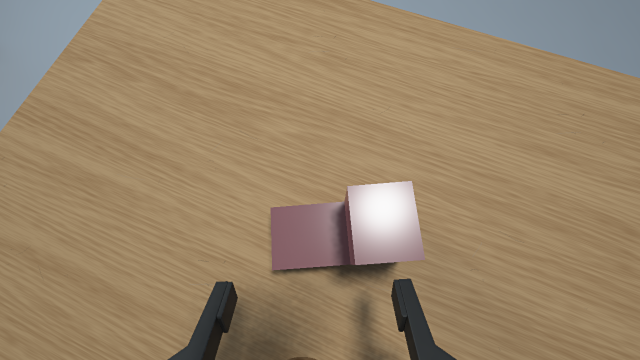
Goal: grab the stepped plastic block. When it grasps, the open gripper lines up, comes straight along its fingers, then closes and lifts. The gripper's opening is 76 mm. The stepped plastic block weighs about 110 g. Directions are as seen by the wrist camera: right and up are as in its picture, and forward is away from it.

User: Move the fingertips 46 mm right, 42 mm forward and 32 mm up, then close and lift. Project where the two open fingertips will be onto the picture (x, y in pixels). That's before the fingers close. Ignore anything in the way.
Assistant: (327, 213) and (448, 210)

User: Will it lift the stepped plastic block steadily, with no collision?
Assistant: Yes
